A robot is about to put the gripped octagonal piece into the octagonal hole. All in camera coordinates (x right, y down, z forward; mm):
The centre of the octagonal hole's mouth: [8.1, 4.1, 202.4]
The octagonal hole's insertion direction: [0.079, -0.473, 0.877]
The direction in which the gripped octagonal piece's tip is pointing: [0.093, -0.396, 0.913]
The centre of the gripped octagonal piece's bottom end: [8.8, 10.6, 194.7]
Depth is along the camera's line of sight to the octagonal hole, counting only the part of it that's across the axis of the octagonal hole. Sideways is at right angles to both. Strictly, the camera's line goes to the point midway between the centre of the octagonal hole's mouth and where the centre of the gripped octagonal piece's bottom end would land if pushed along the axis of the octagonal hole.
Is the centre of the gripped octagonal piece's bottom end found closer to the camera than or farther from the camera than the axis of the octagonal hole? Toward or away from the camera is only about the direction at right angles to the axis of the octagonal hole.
farther

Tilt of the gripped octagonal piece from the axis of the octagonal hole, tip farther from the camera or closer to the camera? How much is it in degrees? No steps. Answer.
5 deg farther

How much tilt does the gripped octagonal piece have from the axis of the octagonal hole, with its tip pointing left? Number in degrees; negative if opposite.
-1

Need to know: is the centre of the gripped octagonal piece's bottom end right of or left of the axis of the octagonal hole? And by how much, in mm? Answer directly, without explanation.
2 mm right
